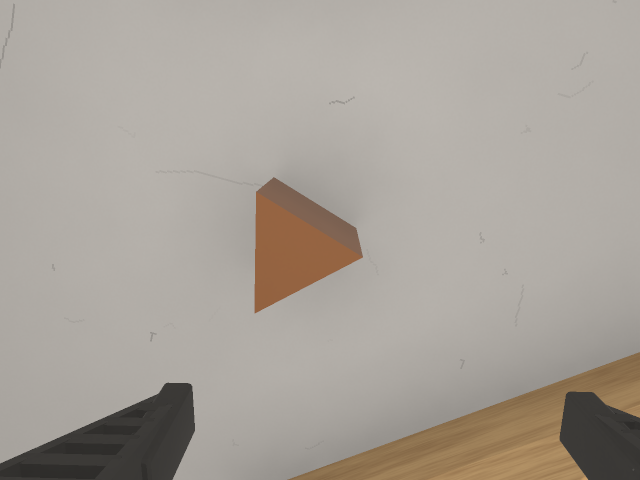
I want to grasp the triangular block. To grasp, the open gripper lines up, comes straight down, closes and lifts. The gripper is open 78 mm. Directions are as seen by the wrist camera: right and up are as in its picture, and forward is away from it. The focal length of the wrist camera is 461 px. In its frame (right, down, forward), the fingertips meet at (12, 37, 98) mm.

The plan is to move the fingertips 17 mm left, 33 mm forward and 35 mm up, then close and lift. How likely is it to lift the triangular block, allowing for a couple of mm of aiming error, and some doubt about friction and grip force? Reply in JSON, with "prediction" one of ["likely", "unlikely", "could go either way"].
{"prediction": "likely"}

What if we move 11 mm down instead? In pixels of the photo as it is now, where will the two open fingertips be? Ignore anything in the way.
(194, 459) and (561, 468)

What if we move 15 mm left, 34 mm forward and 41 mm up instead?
(173, 221) and (445, 225)

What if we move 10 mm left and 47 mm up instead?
(147, 189) and (513, 193)

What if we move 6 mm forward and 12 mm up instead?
(201, 346) and (547, 353)

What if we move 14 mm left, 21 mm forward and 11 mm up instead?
(161, 335) and (462, 340)
